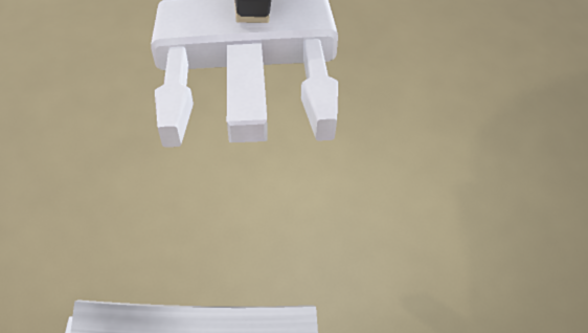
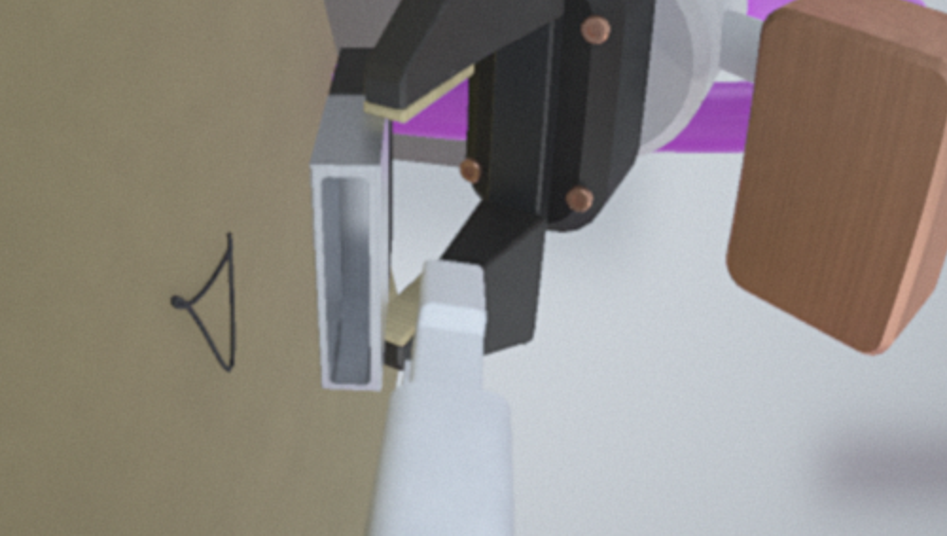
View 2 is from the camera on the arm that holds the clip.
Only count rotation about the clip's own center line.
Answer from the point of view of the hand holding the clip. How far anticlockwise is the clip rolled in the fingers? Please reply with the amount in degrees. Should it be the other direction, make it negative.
-7
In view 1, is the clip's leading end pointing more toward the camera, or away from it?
Toward
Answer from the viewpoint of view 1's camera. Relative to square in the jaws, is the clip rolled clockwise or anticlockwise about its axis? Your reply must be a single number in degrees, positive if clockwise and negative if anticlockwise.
-7
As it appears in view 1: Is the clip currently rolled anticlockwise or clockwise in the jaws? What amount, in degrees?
Anticlockwise, 7°
